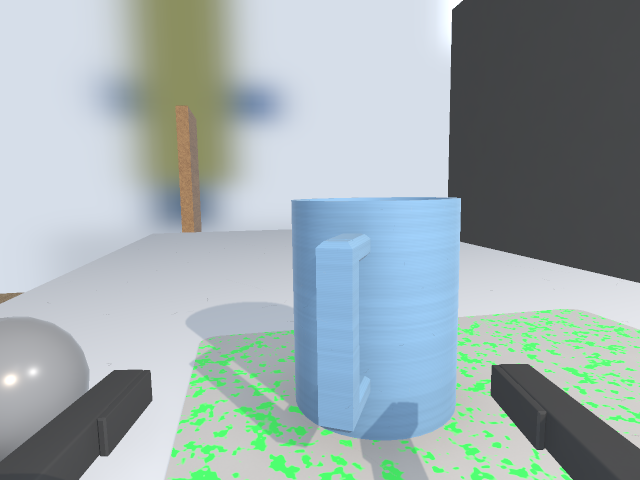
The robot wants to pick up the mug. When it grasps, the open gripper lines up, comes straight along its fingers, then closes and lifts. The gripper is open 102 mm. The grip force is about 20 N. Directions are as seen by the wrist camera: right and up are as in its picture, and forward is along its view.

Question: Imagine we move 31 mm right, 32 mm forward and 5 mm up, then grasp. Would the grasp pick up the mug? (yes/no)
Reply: yes

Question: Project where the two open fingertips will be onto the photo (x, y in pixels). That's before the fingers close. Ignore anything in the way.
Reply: [269, 341] and [538, 337]

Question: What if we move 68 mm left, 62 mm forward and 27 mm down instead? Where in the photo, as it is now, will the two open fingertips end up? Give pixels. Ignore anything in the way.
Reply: [55, 397] and [282, 394]

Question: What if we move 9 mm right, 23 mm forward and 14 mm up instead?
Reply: [202, 323] and [487, 319]

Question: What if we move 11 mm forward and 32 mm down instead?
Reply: [165, 470] and [476, 465]

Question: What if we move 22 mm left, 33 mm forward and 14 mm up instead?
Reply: [129, 318] and [398, 315]

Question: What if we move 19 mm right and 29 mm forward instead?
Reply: [234, 357] and [508, 353]

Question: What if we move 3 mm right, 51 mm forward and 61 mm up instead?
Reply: [208, 198] and [449, 194]

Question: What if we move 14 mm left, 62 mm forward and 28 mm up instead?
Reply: [175, 274] and [401, 271]

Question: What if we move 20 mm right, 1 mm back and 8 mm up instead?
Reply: [218, 358] and [560, 352]
